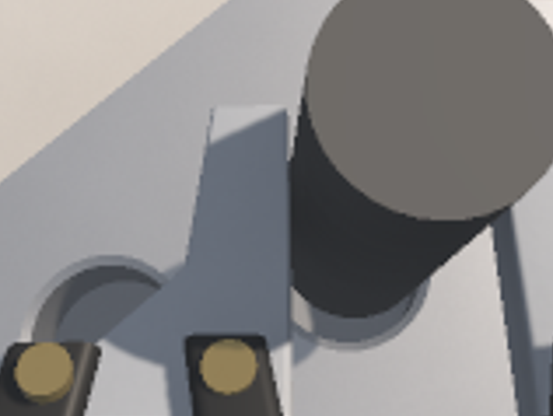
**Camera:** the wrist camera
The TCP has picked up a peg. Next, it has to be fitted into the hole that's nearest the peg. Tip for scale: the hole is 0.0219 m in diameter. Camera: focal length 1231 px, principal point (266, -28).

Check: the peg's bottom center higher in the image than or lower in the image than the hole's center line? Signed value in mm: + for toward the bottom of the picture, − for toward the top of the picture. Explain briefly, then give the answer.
Bottom at (352, 241), hole at (346, 262)
Gap along the axis ≈ 14.0 mm
Pushed straight in, it lands at (347, 256)
Its miss has a component of 5.7 px toward the top of the picture
Scale that way ≈ 7.09 px/mm
Offset = 5.7 / 7.09 = 0.8 mm
Answer: -0.8
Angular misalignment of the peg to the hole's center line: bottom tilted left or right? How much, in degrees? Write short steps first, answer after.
Bottom at (352, 241)
50 mm back along its center line: (396, 162)
If it were straight, that would be at (376, 156)
The difference has a component of 19.7 px right
At about 10.55 px/mm, that's 19.7 / 10.55 = 1.9 mm
Its tail end leans asin(1.9 / 50) = 2° that way, so its bottom points left
Answer: 2° left
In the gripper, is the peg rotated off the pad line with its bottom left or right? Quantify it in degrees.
3° left
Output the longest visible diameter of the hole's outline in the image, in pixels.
156
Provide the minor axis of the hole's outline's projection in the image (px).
151
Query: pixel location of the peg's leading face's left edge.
(277, 241)
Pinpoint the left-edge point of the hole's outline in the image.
(270, 262)
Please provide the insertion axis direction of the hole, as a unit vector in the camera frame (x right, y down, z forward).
[0.02, 0.36, 0.93]
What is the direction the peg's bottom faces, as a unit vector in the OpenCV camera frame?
[-0.02, 0.35, 0.93]
